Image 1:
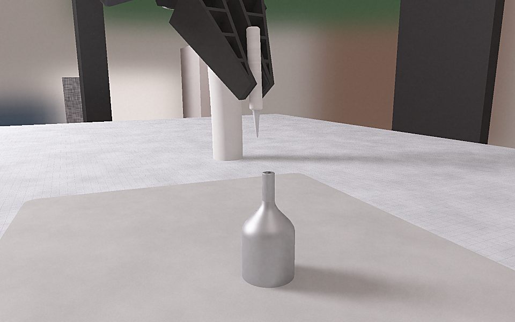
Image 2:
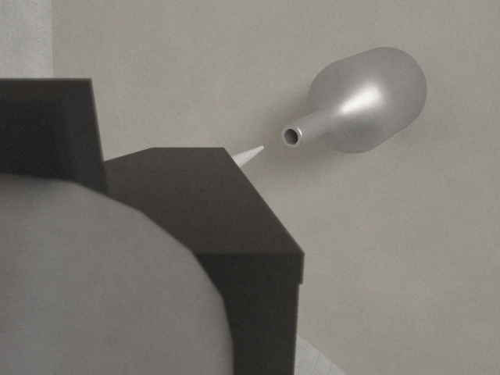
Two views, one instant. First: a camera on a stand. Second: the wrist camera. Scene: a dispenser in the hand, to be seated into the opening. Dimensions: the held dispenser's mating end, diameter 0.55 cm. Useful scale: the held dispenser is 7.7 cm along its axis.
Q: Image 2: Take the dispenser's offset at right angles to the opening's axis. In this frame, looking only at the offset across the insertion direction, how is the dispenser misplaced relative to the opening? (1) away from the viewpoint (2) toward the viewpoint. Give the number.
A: 2
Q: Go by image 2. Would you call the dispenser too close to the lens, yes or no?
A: Yes
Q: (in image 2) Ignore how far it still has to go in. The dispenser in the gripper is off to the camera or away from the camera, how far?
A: To the camera, 8.1 mm.
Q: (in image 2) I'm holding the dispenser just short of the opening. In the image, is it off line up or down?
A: up
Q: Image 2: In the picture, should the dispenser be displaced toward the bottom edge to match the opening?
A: Yes
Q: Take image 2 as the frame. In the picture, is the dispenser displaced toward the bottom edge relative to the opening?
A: No
